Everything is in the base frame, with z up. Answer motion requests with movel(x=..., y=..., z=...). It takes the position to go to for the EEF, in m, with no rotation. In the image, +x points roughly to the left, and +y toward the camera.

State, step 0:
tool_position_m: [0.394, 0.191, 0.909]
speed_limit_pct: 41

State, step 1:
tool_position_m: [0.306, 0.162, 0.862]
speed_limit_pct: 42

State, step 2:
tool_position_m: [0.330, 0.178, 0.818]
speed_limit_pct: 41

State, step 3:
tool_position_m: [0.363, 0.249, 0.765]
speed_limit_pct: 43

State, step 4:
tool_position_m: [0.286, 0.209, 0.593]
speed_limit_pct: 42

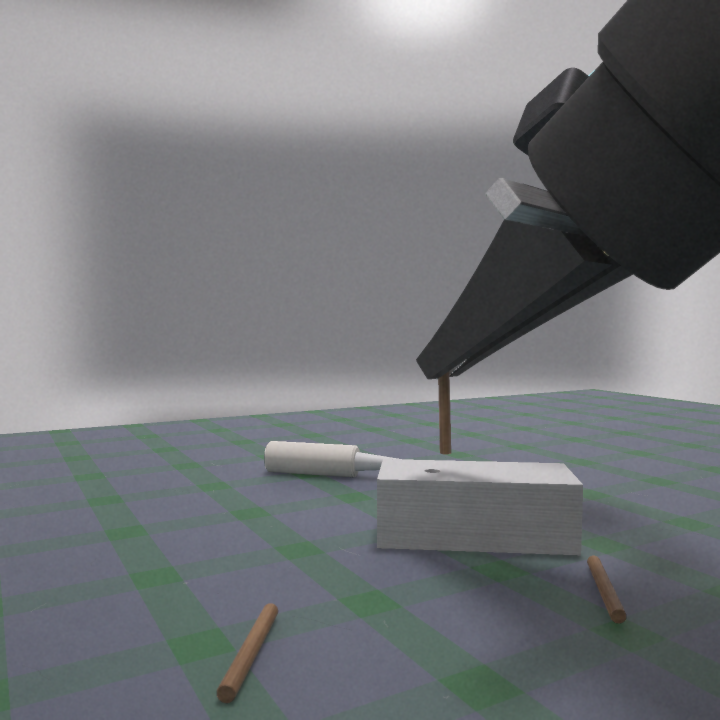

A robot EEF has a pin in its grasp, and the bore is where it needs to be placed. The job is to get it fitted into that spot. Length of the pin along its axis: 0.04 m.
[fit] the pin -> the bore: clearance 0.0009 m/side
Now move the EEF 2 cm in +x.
movel(x=0.306, y=0.209, z=0.593)

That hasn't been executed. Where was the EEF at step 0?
[0.394, 0.191, 0.909]
